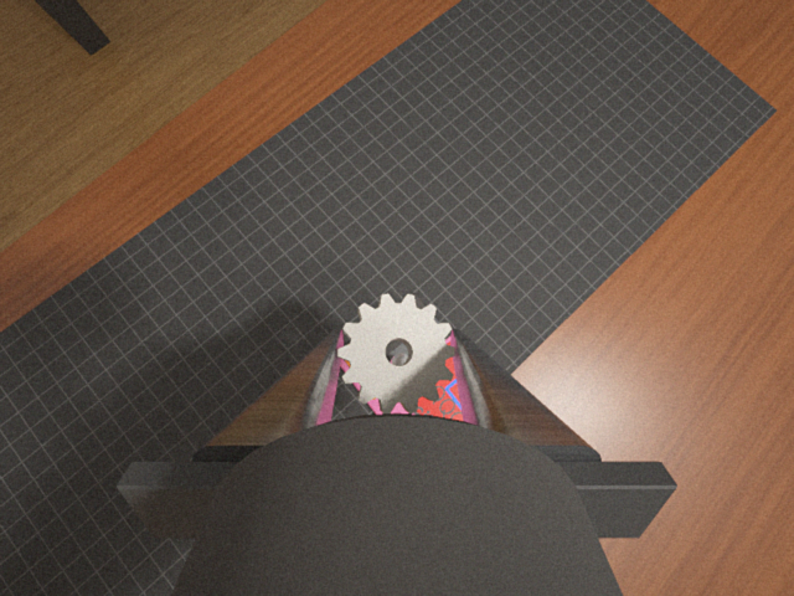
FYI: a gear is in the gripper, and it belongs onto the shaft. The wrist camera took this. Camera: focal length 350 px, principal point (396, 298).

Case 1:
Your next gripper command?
Swing the gear's rear end 6° to the left, pivoting on its leading end. Move the gear 0.004 m to the right and 0.003 m toward the bottom of the picture. Then push it straight on.
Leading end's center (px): (395, 353)
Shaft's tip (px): (401, 362)
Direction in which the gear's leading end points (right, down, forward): [-0.15, 0.21, 0.97]
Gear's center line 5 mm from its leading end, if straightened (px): (395, 352)
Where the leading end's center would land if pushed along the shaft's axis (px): (392, 356)
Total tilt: 7°
